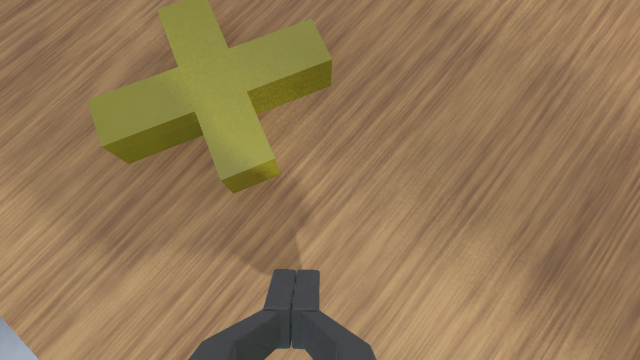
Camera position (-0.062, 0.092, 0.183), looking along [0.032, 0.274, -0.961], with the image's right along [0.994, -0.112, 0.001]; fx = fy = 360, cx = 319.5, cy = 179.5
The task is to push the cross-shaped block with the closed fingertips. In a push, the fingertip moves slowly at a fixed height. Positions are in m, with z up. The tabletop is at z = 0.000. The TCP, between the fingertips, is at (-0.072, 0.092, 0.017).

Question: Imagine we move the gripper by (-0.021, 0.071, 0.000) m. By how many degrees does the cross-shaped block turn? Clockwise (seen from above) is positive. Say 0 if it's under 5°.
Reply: 0
